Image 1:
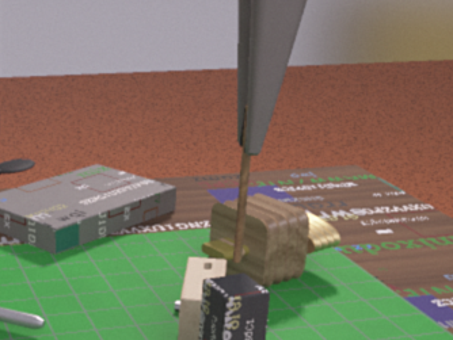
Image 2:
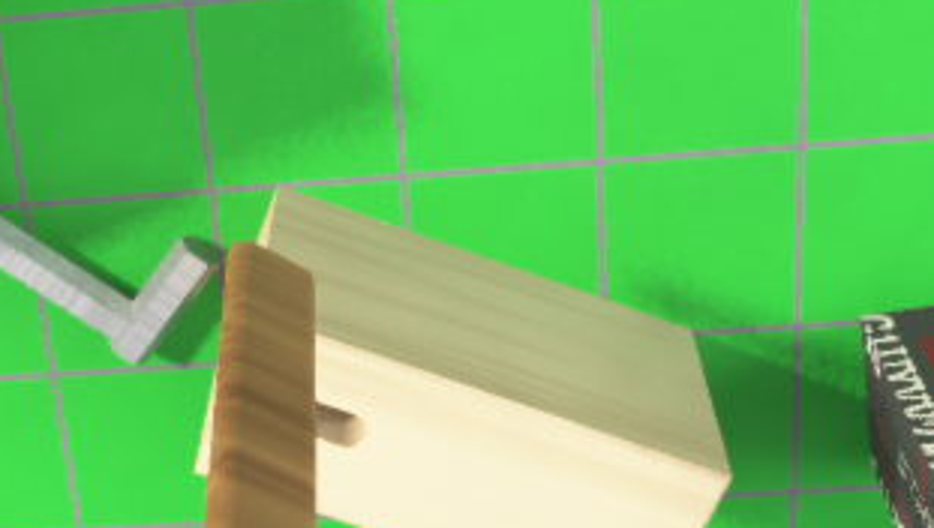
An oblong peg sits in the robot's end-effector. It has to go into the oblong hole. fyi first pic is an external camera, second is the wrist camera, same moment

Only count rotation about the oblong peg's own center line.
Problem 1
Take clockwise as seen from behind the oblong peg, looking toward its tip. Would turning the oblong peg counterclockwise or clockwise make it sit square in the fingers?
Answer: counterclockwise
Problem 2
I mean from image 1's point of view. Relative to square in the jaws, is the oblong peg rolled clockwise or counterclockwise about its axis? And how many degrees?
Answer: clockwise, 23.5°
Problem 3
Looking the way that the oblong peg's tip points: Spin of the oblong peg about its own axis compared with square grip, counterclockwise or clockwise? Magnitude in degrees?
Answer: clockwise, 23.5°
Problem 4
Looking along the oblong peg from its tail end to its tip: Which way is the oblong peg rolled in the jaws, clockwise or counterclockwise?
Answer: clockwise
